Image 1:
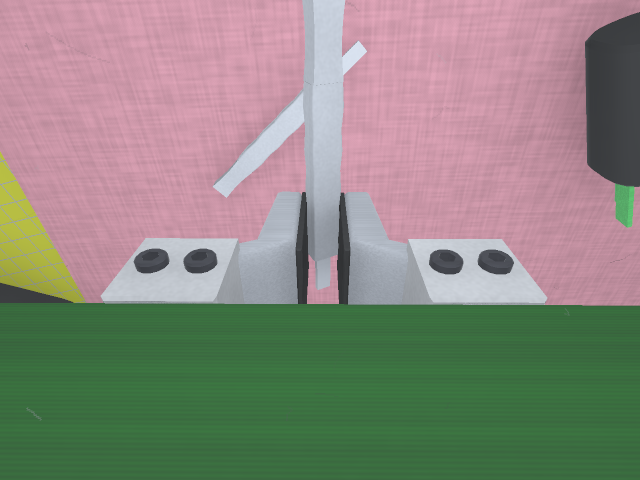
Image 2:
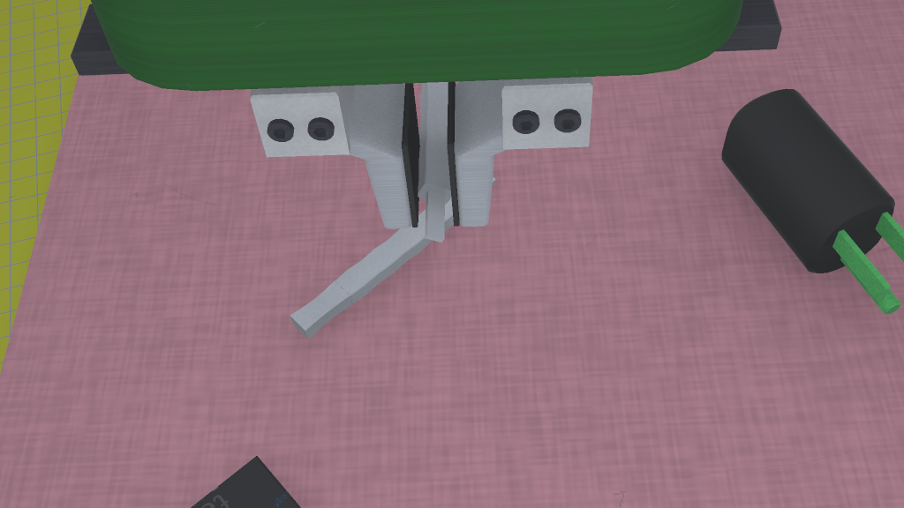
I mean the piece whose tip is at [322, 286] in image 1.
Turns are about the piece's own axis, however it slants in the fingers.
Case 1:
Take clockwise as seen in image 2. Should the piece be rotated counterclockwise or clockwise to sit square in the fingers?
Counterclockwise
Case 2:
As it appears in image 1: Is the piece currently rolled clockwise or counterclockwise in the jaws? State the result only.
Counterclockwise
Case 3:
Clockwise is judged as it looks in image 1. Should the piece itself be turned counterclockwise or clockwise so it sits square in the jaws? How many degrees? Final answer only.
27° clockwise
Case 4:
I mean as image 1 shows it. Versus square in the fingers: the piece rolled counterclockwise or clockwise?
Counterclockwise
